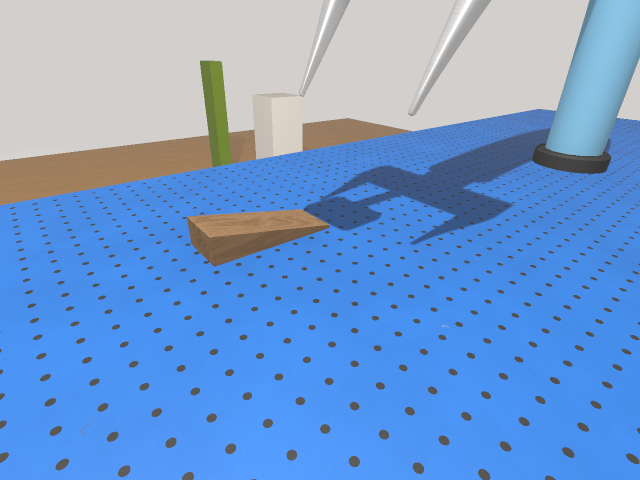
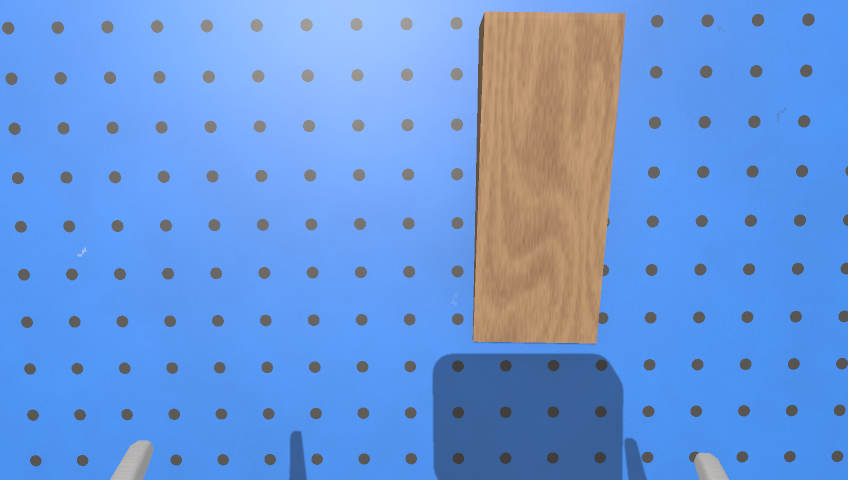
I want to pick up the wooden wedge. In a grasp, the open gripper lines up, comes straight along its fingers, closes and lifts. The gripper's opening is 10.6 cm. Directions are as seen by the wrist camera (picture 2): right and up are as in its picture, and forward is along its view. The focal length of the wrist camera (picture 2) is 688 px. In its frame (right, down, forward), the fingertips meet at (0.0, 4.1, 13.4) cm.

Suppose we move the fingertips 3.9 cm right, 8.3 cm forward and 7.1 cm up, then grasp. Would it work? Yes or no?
Yes

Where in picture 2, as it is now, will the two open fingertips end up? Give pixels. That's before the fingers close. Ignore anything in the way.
(379, 143) and (714, 149)

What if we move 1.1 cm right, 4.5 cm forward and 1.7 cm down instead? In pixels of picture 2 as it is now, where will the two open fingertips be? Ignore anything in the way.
(262, 458) and (669, 467)

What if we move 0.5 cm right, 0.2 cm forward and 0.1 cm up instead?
(183, 435) and (717, 447)

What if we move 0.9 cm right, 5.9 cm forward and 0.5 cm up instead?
(267, 364) and (644, 372)

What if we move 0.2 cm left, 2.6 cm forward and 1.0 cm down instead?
(186, 456) and (640, 466)
